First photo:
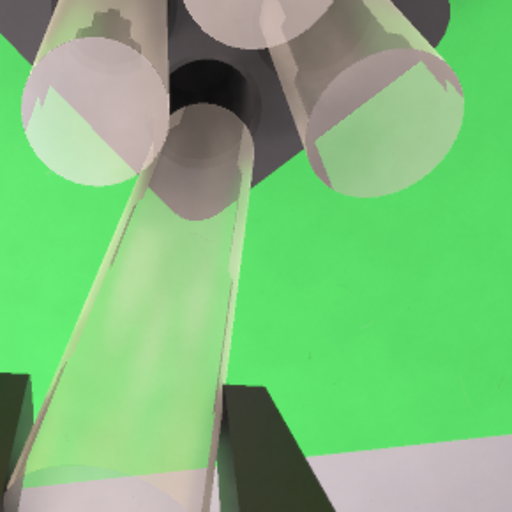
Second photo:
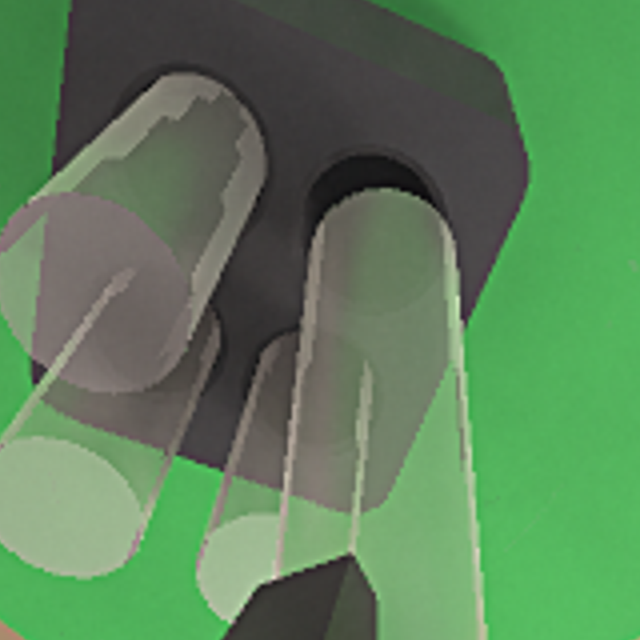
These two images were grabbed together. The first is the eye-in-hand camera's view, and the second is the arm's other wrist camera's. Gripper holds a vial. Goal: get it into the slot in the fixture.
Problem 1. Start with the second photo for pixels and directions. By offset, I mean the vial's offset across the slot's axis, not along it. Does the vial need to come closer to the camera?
No.
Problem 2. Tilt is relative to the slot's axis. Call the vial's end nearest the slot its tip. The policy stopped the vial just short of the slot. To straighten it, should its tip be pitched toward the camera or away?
Its tip should be pitched away from the camera.
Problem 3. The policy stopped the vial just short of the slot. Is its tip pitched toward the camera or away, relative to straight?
Its tip is pitched toward the camera.
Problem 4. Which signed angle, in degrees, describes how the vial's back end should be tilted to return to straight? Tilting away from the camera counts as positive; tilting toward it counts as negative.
-9°
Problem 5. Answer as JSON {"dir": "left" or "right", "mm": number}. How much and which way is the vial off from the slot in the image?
{"dir": "right", "mm": 3.3}
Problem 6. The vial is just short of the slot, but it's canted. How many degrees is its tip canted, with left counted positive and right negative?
+3°
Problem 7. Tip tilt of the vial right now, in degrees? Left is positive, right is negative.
+3°
